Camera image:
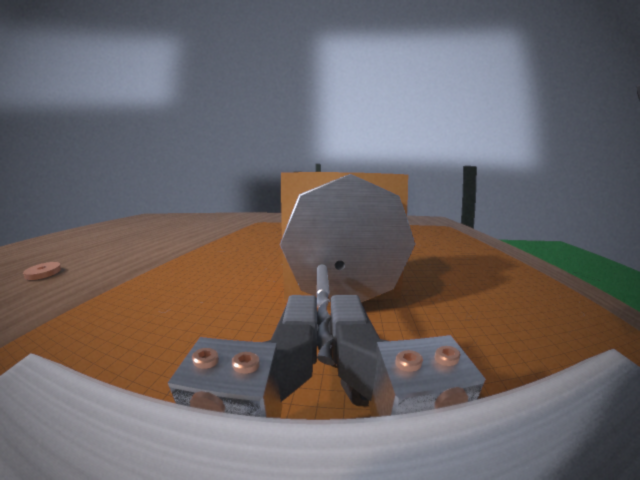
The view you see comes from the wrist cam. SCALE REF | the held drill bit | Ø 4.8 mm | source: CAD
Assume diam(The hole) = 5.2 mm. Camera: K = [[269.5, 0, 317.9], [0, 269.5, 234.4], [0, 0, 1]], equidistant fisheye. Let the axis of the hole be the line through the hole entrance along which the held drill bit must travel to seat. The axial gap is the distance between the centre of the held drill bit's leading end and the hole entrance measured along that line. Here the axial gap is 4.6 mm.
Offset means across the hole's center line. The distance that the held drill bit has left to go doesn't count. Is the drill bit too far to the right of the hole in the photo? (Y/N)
N
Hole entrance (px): (339, 265)
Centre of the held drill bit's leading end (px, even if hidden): (322, 269)
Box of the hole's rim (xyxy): [334, 260, 344, 270]
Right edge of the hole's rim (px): (344, 264)
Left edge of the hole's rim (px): (334, 266)
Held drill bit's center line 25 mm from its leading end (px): (322, 289)
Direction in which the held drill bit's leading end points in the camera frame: [0.00, -0.19, 0.98]
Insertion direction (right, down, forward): [0.00, -0.19, 0.98]
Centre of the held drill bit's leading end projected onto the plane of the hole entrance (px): (321, 266)
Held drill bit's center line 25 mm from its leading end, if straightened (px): (322, 288)
